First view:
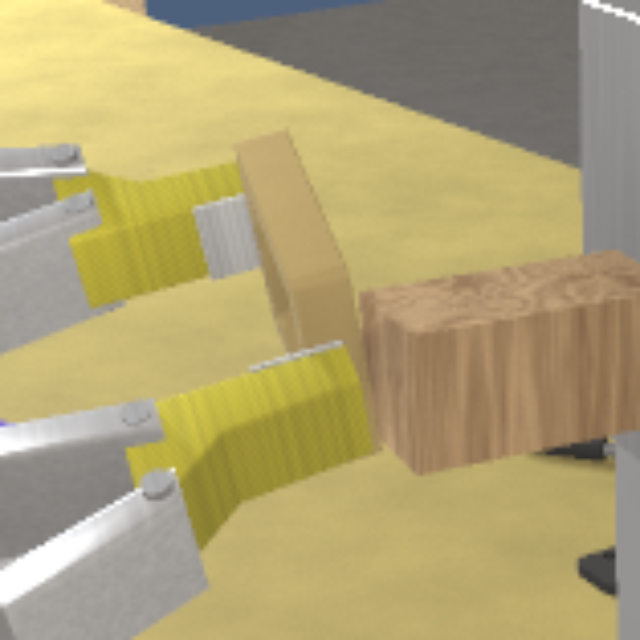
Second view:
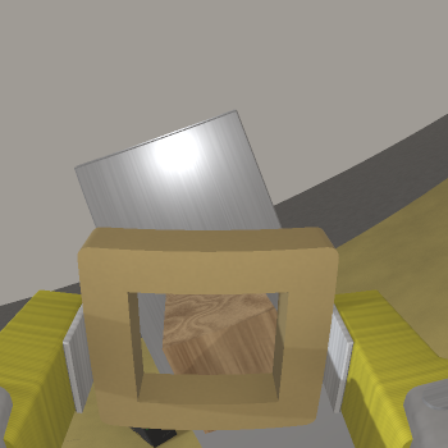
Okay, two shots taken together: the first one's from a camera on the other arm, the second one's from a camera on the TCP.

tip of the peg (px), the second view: [239, 376]
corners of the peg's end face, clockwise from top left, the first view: [358, 291], [410, 335], [416, 476], [365, 424]
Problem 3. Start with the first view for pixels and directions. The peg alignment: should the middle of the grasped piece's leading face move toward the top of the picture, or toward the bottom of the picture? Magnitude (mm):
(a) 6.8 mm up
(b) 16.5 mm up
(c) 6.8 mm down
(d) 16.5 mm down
d
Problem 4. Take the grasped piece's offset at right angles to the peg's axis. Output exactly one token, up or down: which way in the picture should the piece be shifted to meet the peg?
down
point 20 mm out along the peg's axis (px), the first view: [272, 403]
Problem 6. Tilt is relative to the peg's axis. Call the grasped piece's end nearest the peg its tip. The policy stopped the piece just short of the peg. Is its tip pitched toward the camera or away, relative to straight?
Its tip is pitched toward the camera.
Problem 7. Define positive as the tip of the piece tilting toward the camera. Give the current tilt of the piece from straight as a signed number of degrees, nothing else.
11
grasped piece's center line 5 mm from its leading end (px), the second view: [208, 341]
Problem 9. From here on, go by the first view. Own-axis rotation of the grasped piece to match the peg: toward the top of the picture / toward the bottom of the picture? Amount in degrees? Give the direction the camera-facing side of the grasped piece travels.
up, 20 degrees
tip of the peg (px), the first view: [387, 381]
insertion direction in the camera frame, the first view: [0.90, -0.15, 0.40]
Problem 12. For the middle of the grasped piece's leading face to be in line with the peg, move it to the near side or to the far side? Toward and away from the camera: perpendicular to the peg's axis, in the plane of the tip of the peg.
far side
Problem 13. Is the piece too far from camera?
No
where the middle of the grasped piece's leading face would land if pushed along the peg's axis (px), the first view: [380, 282]
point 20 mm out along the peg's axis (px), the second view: [255, 427]
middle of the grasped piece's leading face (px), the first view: [334, 289]
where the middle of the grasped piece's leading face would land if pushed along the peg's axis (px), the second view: [205, 311]
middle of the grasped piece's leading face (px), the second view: [208, 326]
